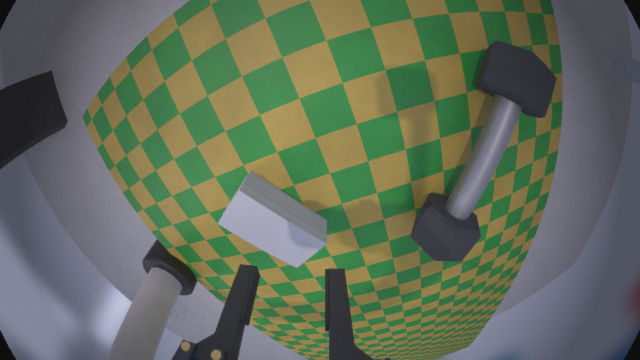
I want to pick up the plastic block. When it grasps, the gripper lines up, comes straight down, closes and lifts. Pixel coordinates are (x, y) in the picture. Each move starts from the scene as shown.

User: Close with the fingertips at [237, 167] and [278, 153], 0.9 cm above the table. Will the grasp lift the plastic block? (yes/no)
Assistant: no

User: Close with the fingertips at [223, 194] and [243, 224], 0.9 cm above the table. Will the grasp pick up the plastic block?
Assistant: No.
